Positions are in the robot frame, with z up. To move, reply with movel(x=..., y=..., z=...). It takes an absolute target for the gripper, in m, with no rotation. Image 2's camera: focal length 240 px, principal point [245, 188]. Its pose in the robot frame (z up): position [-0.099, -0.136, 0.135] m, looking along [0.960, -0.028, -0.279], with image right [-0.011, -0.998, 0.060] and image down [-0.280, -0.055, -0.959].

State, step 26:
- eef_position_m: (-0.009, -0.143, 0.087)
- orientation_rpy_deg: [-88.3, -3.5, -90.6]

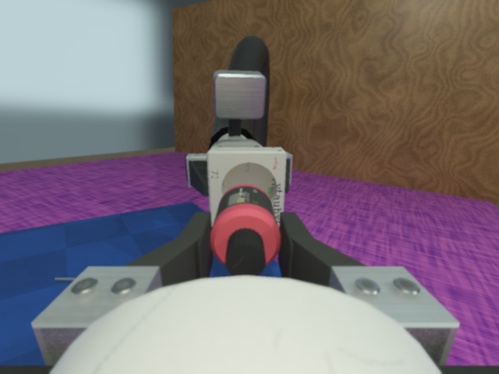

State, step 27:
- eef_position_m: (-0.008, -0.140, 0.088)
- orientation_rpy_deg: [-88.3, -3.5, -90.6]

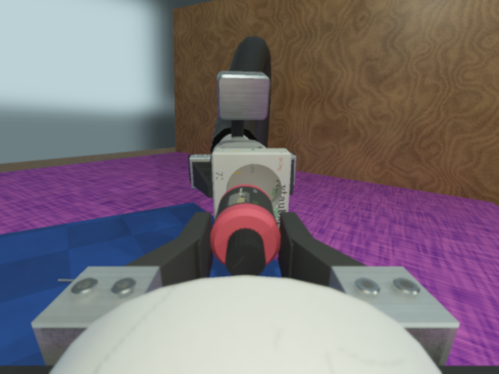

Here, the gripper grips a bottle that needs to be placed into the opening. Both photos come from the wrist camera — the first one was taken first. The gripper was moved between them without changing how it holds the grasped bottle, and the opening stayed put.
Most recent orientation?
[-88.3, -3.5, -90.6]
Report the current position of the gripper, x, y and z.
(-0.008, -0.140, 0.088)
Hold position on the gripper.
movel(x=-0.008, y=-0.140, z=0.088)
